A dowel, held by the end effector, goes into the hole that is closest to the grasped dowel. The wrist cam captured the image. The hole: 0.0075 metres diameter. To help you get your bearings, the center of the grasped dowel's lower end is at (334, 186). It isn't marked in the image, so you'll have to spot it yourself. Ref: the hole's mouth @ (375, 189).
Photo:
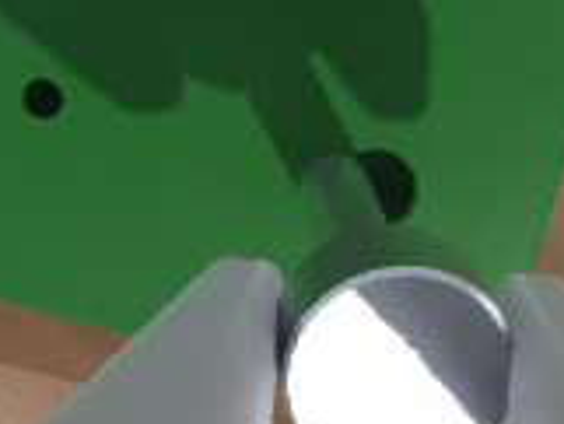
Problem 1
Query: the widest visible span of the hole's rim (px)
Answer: 80
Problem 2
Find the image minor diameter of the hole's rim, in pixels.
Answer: 78
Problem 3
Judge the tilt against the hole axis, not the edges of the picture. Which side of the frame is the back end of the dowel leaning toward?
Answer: Right
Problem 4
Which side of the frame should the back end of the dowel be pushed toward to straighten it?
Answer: Left
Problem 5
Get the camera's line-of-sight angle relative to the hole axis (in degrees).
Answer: 13
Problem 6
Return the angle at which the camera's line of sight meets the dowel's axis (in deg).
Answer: 19
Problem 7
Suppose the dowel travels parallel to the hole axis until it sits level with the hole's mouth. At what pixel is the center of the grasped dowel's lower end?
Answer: (333, 182)
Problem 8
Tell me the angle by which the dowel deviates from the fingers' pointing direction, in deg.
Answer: 8
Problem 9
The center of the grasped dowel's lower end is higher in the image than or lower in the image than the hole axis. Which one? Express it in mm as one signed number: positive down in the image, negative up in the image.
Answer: -1
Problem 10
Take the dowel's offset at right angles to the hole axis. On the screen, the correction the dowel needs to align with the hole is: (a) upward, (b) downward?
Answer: (b) downward
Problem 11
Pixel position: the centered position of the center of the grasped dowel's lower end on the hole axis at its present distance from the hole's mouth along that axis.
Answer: (376, 193)
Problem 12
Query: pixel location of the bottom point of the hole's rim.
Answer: (375, 228)
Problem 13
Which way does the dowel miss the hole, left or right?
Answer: left
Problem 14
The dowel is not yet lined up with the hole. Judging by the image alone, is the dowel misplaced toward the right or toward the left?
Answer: Toward the left
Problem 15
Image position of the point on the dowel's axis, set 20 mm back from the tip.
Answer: (360, 263)
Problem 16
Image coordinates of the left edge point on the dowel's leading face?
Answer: (305, 187)
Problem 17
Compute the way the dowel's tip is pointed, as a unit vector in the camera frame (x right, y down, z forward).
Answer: [-0.09, -0.39, 0.92]
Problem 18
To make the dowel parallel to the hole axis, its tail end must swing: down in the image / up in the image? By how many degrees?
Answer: 6° up
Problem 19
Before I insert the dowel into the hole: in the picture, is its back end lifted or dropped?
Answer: Dropped
